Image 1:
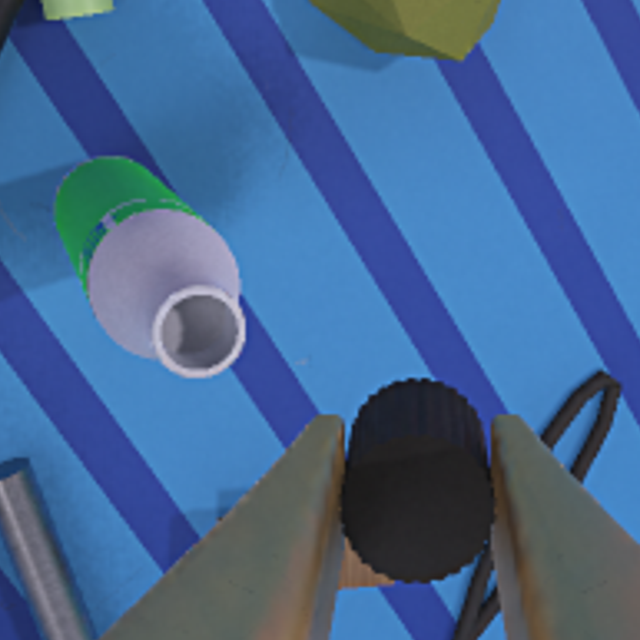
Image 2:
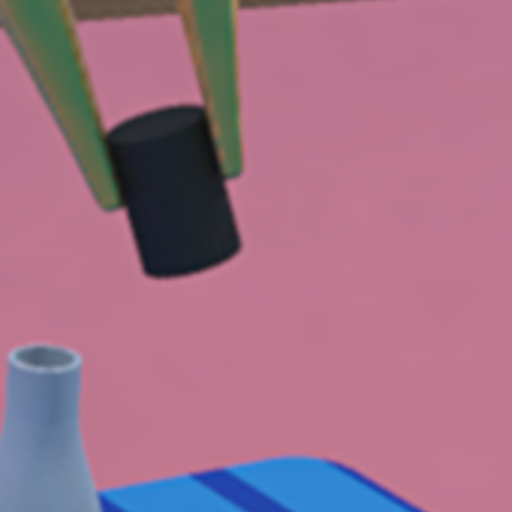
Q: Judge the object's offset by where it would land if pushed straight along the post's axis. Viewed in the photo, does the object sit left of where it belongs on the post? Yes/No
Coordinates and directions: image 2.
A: No

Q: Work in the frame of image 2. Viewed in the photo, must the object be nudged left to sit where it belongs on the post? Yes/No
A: Yes

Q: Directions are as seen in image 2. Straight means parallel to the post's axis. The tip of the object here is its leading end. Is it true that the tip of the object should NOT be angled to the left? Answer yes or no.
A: no

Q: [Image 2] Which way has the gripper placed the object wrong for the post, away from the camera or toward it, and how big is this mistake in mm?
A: Toward the camera, 9.8 mm.
